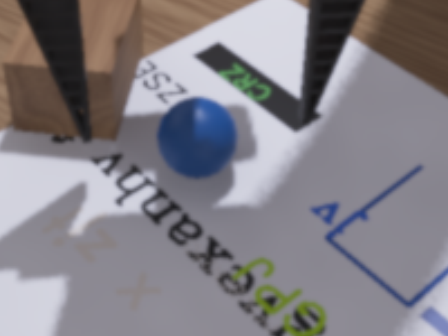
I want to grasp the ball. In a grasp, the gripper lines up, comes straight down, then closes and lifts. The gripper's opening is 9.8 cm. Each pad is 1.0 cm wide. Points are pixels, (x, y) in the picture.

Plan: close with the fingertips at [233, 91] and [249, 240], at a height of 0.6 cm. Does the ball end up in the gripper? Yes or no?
No
